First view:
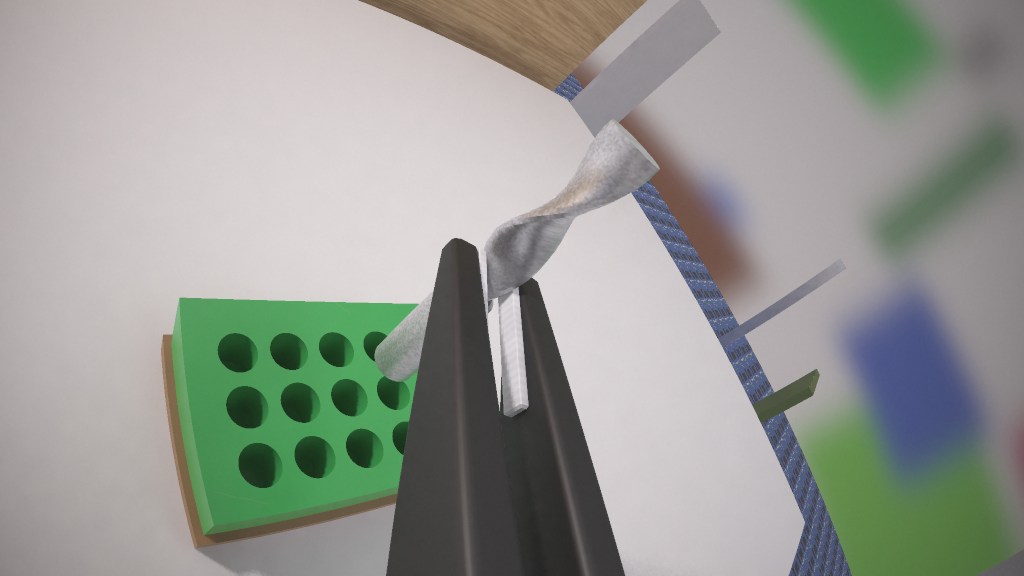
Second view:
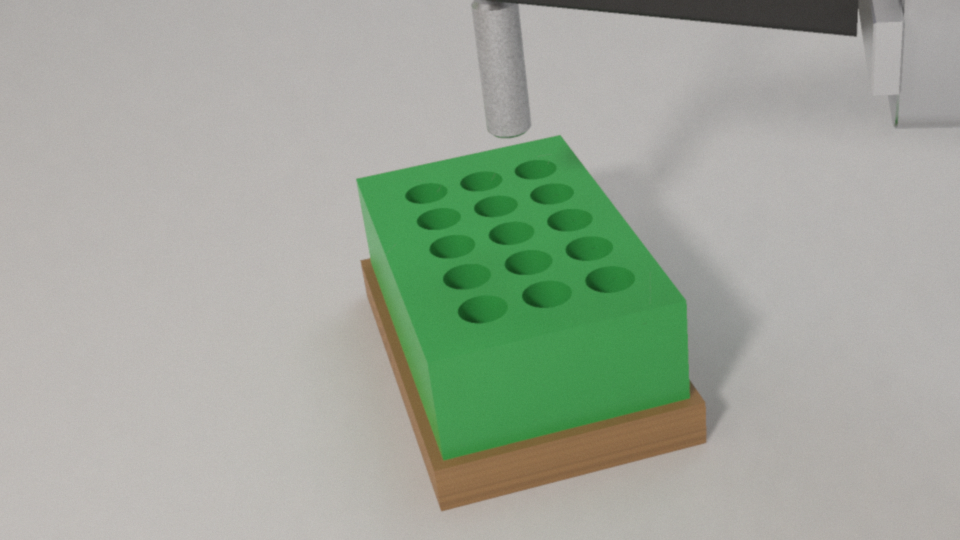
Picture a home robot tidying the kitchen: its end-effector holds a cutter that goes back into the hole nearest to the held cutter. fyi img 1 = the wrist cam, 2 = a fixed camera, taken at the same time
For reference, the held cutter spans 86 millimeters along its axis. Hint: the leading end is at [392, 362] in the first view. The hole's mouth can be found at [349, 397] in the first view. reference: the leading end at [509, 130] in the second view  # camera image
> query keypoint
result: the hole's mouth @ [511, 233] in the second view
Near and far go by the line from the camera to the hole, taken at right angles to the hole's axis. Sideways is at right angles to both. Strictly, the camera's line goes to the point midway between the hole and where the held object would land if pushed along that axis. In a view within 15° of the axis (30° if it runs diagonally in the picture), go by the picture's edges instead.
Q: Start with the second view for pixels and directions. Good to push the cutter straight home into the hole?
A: Not yet. Shift the cutter 2.8 mm left and 1.3 mm to the far side. Then slide it straight in.
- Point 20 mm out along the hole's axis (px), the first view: [375, 373]
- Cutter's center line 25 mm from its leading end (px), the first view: [441, 318]
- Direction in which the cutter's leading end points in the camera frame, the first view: [-0.64, 0.54, 0.55]
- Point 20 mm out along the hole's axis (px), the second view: [504, 172]
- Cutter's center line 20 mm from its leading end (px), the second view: [501, 63]
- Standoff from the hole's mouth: 33.4 mm
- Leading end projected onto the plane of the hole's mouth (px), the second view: [521, 234]
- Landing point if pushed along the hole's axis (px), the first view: [346, 404]
